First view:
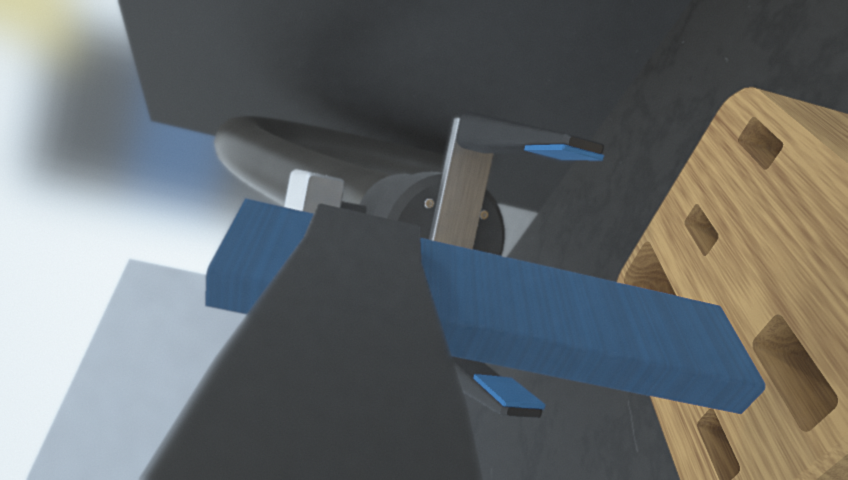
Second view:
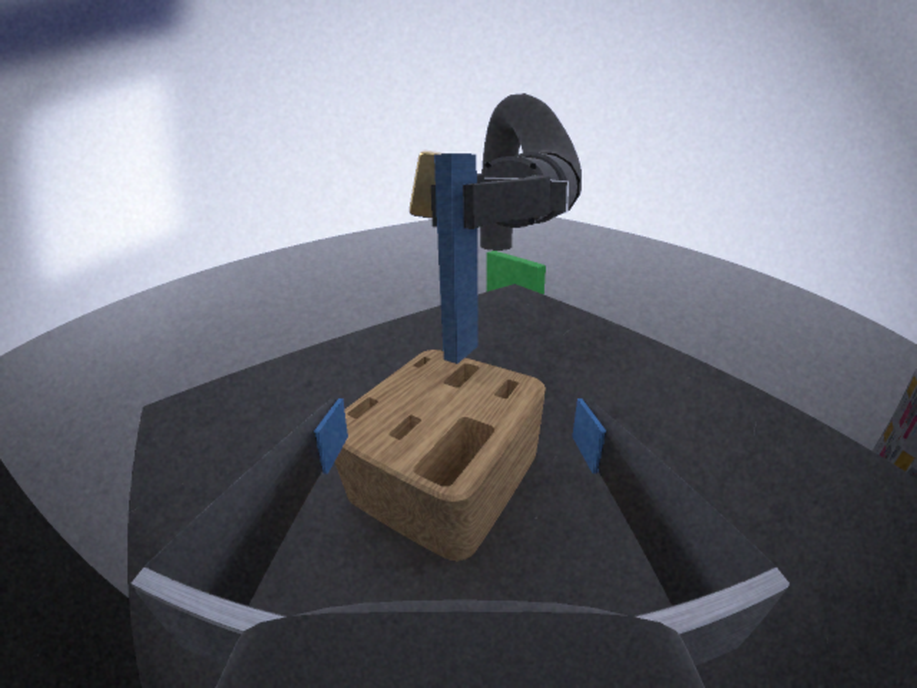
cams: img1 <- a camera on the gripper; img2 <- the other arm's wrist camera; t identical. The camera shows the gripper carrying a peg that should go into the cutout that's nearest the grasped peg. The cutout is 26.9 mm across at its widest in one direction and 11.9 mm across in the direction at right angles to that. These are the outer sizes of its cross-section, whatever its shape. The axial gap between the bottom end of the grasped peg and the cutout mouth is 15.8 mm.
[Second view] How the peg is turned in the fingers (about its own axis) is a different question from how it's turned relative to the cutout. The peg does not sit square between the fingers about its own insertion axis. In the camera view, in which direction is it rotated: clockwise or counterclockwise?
Clockwise
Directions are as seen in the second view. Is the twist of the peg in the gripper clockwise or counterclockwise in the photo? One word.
clockwise
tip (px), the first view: [728, 356]
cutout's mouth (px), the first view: [790, 369]
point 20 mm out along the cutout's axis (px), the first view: [711, 352]
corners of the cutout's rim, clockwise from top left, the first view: [778, 310], [842, 402], [804, 436], [749, 343]
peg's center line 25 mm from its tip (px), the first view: [626, 334]
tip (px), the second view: [461, 352]
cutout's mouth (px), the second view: [461, 374]
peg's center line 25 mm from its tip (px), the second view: [460, 313]
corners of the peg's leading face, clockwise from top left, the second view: [442, 359], [464, 341], [478, 345], [457, 364]
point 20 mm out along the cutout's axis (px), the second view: [461, 346]
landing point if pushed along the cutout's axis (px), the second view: [461, 374]
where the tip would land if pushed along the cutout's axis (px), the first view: [790, 370]
